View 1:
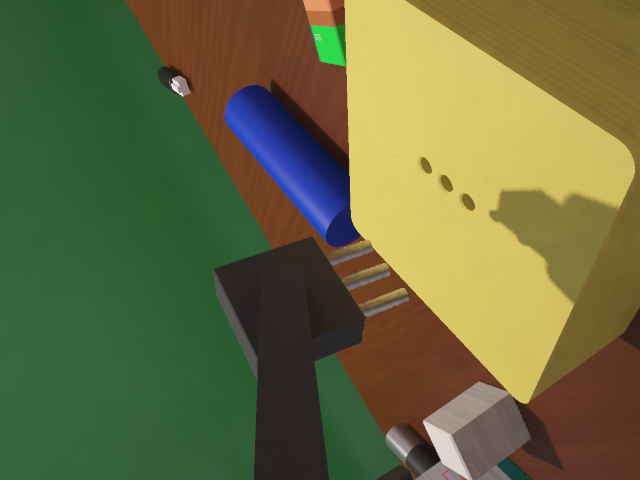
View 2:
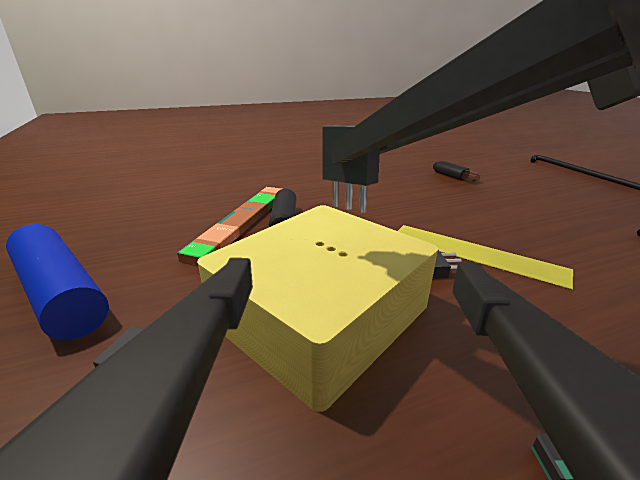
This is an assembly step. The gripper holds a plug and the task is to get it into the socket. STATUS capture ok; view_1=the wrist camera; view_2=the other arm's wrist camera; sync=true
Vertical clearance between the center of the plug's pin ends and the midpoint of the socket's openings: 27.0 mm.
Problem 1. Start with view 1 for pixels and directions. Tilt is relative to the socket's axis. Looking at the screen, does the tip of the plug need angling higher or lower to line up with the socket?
Higher

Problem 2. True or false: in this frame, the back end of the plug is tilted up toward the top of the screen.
True

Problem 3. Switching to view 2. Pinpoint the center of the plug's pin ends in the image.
(348, 208)

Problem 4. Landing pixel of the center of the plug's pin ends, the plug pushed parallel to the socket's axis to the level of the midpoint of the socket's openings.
(346, 257)

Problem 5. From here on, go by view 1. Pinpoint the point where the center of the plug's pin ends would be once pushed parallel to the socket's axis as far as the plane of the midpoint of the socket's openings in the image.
(476, 217)

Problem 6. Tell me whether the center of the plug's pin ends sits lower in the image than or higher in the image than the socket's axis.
Lower

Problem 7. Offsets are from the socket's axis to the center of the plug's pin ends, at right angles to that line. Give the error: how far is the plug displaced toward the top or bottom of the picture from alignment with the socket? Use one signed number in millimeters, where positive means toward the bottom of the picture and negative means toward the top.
+11 mm

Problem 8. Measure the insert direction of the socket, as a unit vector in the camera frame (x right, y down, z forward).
[0.84, -0.45, 0.31]

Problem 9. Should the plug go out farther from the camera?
Yes

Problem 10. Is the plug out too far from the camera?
No

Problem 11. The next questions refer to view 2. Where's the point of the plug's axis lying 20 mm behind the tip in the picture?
(349, 165)

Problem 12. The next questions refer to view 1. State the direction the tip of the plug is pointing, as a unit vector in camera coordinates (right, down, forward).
[0.90, -0.30, 0.33]

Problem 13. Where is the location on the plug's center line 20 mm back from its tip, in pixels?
(307, 298)

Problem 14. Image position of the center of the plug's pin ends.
(386, 269)

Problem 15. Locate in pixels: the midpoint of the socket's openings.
(445, 184)

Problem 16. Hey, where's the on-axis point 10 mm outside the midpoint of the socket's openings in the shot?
(413, 201)

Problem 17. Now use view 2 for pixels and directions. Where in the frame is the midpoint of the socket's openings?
(331, 248)

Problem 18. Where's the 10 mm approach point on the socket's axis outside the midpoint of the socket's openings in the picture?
(331, 231)
